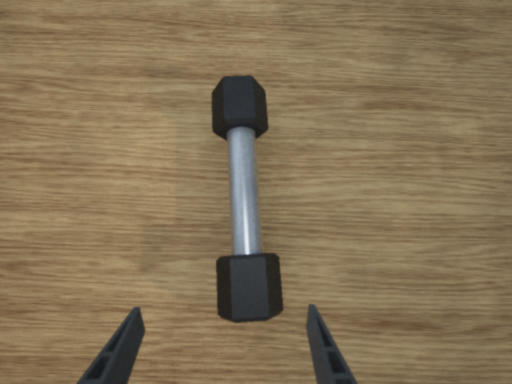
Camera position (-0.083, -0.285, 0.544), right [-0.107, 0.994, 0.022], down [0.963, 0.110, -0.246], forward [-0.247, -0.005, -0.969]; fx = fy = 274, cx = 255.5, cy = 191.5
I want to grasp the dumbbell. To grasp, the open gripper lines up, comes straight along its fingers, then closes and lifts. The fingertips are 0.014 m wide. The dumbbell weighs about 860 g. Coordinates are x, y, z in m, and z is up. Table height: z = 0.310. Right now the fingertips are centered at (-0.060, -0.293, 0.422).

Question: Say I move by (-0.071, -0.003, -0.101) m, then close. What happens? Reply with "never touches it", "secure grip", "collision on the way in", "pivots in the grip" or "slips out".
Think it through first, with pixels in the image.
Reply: Open fingertips: (203, 201) and (284, 201)
Their height above the table: 0.011 m
Way in: clear.
The fingers overlap it by 0.033 m from their tips.
Width at the pads: 0.024 m
Once gripped, the pads press on it head-on.
Weight: about 860 g
Center of mass: (243, 190)
The pads can hold that.
Answer: secure grip

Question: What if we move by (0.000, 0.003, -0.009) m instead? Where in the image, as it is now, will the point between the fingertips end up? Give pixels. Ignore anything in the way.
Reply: (234, 314)

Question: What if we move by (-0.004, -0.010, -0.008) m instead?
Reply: (206, 301)

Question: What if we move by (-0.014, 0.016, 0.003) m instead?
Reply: (267, 287)

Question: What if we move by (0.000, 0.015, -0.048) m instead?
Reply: (259, 304)
